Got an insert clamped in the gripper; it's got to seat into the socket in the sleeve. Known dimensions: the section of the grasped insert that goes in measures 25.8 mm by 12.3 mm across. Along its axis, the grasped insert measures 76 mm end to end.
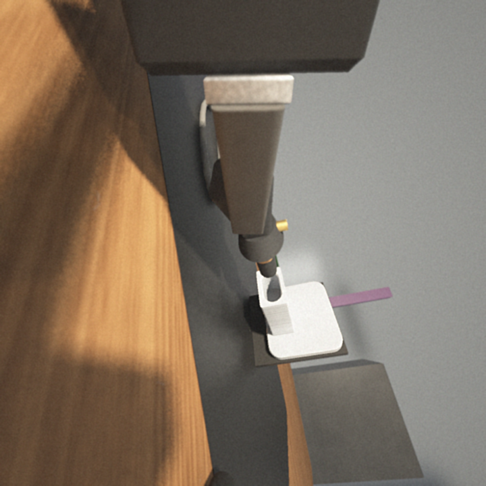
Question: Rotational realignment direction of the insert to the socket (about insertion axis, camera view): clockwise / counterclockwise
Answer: counterclockwise

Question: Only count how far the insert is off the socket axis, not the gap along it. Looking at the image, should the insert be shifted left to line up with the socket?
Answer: Yes

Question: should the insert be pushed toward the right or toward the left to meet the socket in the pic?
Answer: toward the left

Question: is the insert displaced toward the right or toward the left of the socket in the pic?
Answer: toward the right
